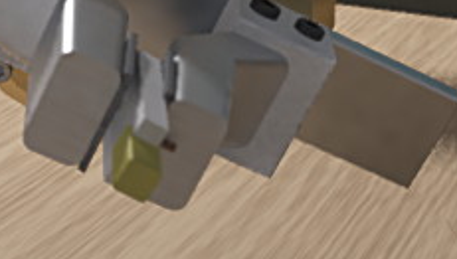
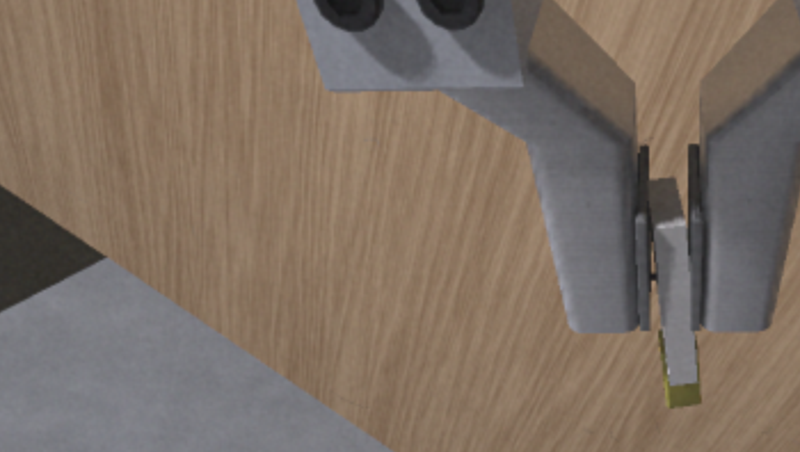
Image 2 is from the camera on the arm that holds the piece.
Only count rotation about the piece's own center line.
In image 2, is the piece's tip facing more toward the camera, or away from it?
Away

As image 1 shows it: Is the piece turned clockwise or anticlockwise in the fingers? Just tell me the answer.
Clockwise

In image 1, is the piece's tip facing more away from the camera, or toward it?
Toward
